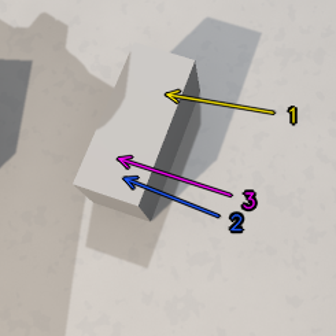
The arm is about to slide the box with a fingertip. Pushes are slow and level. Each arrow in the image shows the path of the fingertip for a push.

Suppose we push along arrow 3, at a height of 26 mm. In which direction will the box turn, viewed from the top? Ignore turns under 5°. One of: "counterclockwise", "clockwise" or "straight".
clockwise
